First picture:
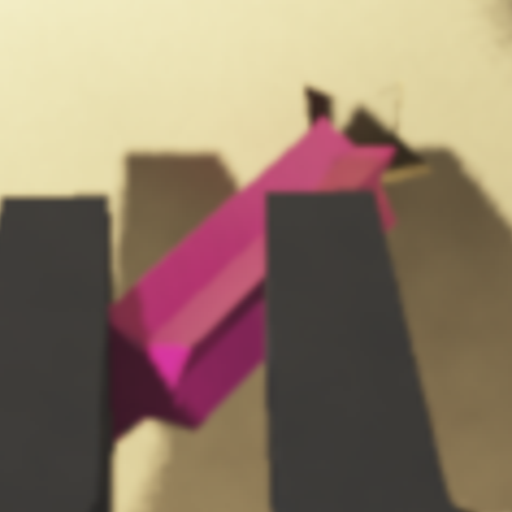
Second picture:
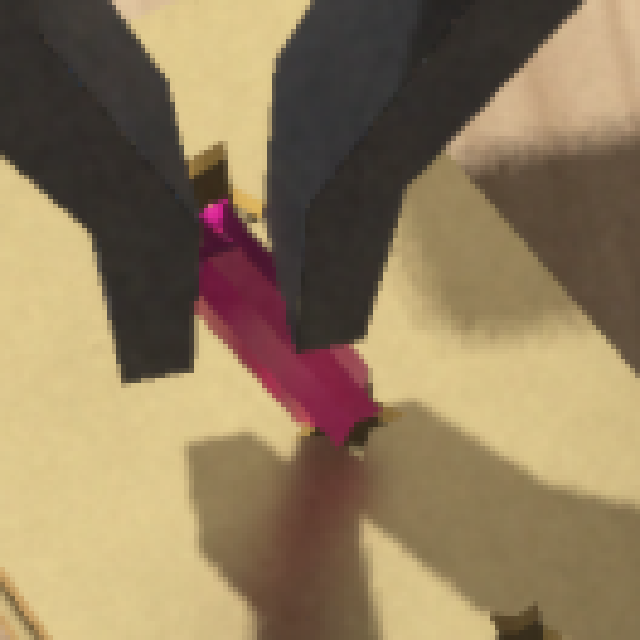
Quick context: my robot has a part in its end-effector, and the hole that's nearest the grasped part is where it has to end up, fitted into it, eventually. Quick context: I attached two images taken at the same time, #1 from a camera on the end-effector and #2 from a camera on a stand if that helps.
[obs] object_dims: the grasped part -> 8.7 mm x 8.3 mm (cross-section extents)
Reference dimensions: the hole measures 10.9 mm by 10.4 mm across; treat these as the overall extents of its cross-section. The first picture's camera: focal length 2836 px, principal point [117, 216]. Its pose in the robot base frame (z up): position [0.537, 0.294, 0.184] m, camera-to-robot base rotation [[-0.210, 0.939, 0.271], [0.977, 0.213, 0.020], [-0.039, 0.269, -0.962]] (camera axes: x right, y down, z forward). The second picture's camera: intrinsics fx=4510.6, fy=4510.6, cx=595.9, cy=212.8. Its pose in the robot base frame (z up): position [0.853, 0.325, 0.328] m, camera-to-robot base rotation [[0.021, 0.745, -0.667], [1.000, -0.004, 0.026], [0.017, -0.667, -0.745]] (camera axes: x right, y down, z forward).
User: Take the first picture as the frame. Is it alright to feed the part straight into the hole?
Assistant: Not yet. Tilt the part's rear end 23° right and 7° up in the image, pivoting on its tip. Roll it 18° counterclockwise, as seen from its rear end. Shift the part 1 mm right and 1 mm up in the image. Then guide it straight in.
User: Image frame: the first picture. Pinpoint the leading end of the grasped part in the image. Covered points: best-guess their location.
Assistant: [346, 177]
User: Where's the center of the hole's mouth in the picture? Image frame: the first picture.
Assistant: [353, 148]
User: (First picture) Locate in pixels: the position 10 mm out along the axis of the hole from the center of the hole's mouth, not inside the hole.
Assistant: [359, 186]
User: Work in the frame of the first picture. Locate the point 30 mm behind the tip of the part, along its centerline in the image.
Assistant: [163, 352]
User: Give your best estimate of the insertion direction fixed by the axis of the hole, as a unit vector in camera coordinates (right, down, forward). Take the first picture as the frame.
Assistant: [0.04, -0.27, 0.96]
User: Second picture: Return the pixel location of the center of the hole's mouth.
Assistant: [346, 412]
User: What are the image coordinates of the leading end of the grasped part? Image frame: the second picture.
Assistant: [342, 406]
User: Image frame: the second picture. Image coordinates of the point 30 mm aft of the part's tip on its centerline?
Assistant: [213, 261]
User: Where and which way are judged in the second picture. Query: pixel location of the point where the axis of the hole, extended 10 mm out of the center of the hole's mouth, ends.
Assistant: [343, 344]
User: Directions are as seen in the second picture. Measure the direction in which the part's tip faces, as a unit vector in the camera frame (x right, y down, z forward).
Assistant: [0.34, 0.46, 0.82]
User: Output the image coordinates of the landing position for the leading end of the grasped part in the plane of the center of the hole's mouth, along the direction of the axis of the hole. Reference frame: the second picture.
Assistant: [343, 424]
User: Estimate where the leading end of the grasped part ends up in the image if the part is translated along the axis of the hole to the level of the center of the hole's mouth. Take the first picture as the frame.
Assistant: [344, 167]
